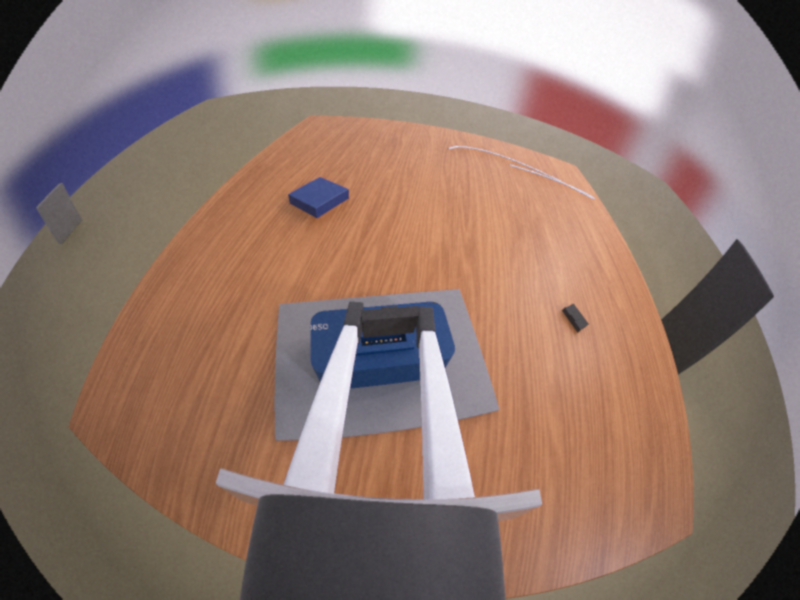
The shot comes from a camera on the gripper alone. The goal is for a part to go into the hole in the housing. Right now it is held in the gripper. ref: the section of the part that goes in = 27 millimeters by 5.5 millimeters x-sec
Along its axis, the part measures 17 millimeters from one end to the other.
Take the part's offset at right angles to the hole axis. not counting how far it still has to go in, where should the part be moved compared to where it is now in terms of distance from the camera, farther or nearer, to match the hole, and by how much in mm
farther, 7.2 mm
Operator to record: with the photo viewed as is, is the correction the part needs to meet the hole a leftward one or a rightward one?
Leftward
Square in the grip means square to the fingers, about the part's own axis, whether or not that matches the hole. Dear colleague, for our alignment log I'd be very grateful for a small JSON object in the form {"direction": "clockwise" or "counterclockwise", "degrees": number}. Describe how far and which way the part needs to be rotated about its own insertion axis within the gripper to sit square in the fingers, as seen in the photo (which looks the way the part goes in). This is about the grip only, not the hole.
{"direction": "clockwise", "degrees": 13}
